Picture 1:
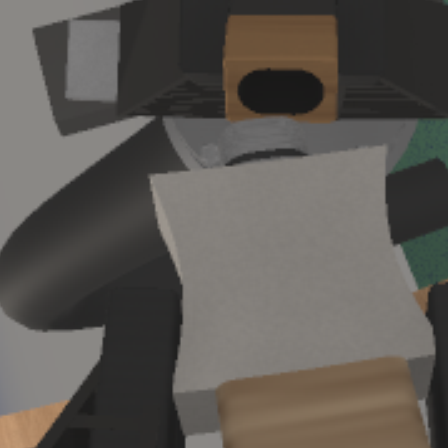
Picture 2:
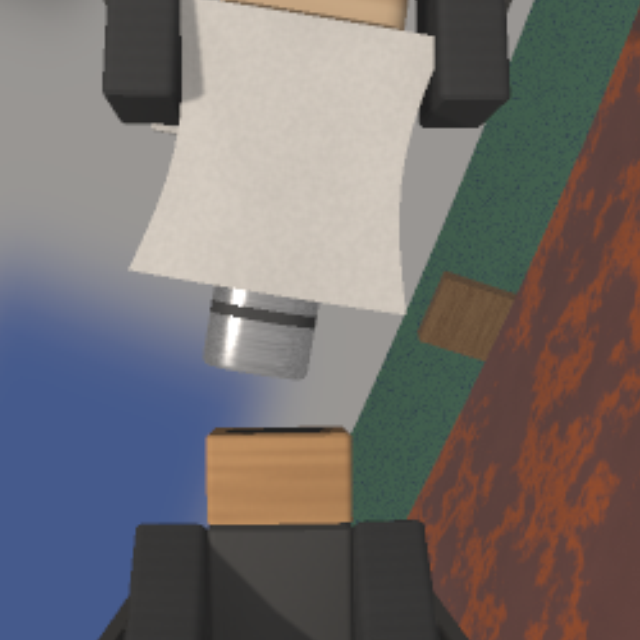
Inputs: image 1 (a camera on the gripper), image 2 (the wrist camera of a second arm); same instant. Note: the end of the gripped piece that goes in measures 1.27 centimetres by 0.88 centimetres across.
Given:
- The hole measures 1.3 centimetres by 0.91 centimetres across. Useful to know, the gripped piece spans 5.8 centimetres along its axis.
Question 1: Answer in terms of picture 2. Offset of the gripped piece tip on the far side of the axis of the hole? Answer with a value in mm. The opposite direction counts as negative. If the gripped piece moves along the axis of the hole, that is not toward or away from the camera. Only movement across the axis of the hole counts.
-2

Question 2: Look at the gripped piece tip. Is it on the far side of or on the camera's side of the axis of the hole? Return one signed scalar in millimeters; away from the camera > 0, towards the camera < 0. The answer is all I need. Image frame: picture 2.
-2

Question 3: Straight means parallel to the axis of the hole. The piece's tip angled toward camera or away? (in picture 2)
away

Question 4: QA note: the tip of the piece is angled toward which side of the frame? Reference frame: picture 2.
Left

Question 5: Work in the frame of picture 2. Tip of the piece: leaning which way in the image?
Left

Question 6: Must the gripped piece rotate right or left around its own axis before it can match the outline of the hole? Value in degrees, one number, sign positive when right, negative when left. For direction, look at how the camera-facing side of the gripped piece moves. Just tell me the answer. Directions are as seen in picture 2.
-1

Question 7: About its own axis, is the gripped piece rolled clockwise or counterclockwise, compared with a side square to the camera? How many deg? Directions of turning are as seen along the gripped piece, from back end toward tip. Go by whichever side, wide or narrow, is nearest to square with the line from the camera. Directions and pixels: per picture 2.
0°

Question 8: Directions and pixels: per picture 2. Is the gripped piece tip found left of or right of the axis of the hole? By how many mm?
3 mm left

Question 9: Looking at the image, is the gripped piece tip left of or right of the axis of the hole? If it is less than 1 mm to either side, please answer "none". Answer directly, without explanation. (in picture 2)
left
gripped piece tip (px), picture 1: (260, 137)
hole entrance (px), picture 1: (280, 92)
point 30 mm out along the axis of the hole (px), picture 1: (275, 245)
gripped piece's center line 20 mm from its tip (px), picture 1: (282, 249)
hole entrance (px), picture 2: (278, 430)
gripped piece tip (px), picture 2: (254, 370)
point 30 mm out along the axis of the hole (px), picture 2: (275, 188)
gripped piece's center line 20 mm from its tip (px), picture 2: (281, 206)
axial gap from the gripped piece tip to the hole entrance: 7 mm
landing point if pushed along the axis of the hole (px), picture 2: (255, 432)
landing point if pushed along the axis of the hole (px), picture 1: (262, 103)
